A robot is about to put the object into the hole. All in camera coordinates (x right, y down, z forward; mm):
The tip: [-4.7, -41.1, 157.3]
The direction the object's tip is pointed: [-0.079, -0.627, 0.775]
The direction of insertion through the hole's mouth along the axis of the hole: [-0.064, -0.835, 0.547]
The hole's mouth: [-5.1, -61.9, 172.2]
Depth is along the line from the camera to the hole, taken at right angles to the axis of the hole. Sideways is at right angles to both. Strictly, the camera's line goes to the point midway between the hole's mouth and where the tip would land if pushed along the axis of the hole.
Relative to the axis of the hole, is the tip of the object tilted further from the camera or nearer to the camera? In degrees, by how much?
further, 17.7 degrees
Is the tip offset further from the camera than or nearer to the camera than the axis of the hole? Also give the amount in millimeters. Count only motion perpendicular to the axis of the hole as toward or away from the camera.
nearer, 1 mm
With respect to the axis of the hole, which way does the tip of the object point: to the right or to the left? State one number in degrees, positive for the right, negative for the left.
-1.6
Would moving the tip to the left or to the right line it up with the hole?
right
